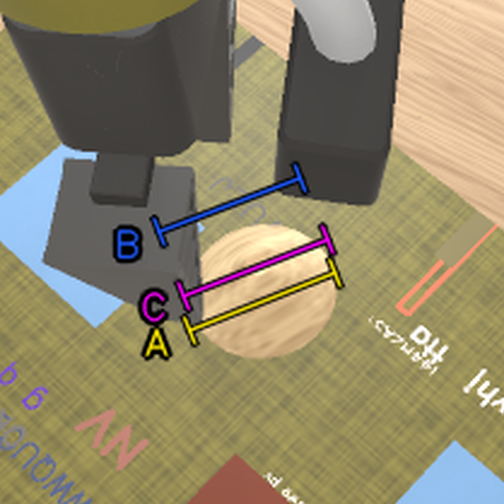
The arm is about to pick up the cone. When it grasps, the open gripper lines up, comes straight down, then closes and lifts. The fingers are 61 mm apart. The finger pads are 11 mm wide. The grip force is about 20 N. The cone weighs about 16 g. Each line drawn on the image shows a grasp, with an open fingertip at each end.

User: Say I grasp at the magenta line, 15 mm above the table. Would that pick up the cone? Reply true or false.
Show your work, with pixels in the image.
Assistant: Open fingertips: [183, 296] and [327, 239]
Way in: clear.
The fingers overlap it by 9 mm from their tips.
They meet a corner or a slope.
That's too steep for friction to hold.
Answer: false
